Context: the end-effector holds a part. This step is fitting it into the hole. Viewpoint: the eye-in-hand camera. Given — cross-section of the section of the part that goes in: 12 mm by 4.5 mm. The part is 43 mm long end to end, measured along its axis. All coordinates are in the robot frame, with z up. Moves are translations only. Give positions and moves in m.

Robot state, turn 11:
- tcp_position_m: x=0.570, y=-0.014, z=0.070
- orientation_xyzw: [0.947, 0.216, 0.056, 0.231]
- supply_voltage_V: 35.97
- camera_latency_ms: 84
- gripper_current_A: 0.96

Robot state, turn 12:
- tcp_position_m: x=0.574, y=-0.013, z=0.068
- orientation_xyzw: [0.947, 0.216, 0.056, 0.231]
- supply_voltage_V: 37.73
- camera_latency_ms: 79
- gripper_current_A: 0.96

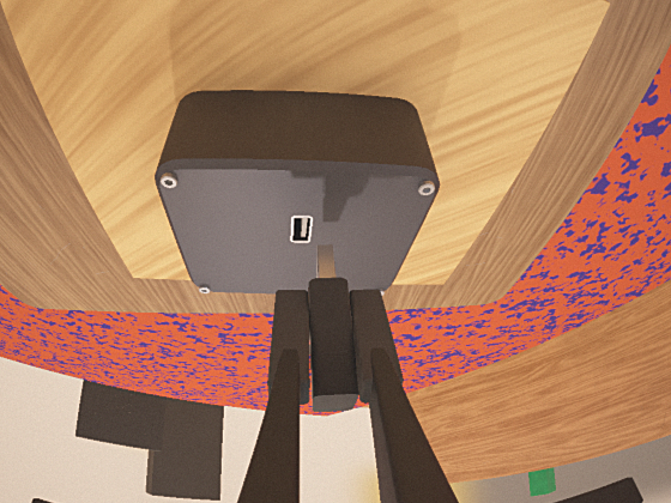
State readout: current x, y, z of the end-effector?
x=0.574, y=-0.013, z=0.068
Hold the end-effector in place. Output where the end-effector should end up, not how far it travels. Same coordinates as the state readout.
x=0.574, y=-0.013, z=0.068
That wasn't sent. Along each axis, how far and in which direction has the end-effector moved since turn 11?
x=0.004, y=0.001, z=-0.002
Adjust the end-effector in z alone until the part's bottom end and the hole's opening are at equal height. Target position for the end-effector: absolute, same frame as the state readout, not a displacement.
x=0.574, y=-0.013, z=0.059
